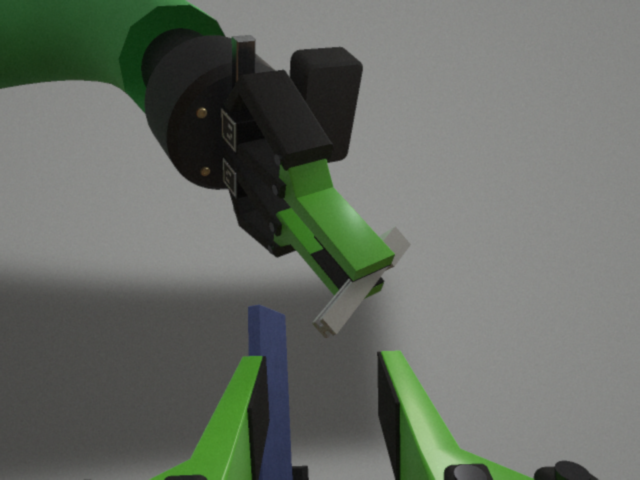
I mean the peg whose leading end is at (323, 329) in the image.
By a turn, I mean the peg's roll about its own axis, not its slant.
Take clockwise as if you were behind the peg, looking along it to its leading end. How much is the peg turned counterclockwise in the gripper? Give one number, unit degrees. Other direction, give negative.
29
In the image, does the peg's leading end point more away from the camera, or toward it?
toward
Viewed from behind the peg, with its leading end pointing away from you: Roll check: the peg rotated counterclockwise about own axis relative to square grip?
yes
